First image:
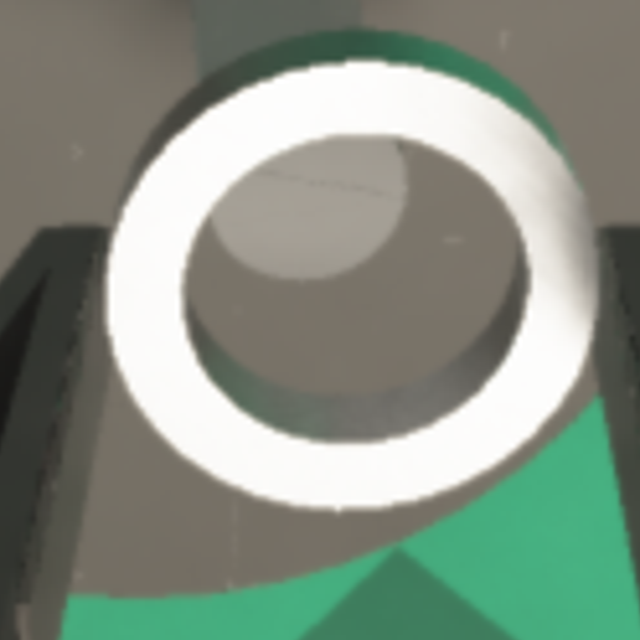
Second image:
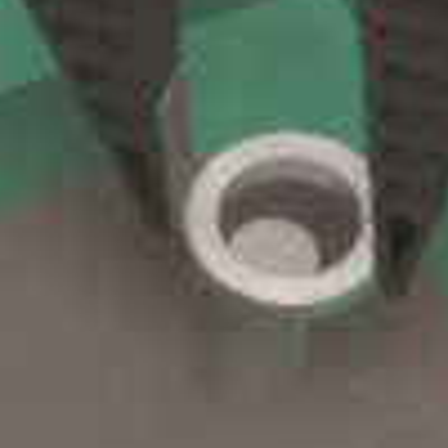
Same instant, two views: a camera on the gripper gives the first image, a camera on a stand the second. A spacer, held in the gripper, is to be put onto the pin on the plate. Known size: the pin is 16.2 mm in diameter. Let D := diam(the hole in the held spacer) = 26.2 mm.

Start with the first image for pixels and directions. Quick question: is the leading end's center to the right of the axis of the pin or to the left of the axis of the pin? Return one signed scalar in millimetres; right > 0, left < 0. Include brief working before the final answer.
Leading end at (350, 246), pin at (307, 190)
Gap along the axis ≈ 8.2 mm
Pushed straight on, it lands at (338, 190)
Its miss has a component of 30.8 px right
Scale that way ≈ 12.38 px/mm
Offset = 30.8 / 12.38 = 2.5 mm
Answer: +2.5
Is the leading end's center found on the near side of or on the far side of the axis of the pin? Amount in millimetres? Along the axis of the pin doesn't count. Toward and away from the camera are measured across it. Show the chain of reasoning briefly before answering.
The first image: leading end at (350, 246), pin at (307, 190)
The second image: leading end at (289, 236), pin at (272, 256)
Let g be the gap along the axis, d the offset away from the first image's camera, and s the offset to the right in the first image
s ≈ 2.5 mm
In the first image it looks 4.7 mm out along the axis: 0.51 g + 0.86 d - 0.01 s = 4.7
In the second image it looks 3.8 mm out along the axis: 0.54 g - 0.84 d - 0.06 s = 3.8
Solving: g = 8.3 mm, d = 0.6 mm
Answer: Far side, 0.6 mm
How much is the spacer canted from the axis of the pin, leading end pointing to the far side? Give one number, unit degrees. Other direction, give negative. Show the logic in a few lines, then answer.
If it were straight, the spacer would be seen about 32° from end-on
It's seen about 32° from end-on
Its rear end leans 32 - 32 = 0°
Answer: 0
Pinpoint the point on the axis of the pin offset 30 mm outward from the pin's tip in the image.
(349, 428)
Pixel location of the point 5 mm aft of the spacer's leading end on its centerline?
(355, 283)
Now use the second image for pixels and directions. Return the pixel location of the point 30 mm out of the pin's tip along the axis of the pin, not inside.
(284, 163)
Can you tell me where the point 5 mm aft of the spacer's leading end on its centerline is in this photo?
(289, 220)
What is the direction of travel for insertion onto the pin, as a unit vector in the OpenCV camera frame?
[-0.03, 0.51, 0.86]
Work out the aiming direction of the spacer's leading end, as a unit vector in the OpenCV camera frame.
[0.01, 0.53, 0.85]
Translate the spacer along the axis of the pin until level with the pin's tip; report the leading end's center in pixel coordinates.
(286, 261)
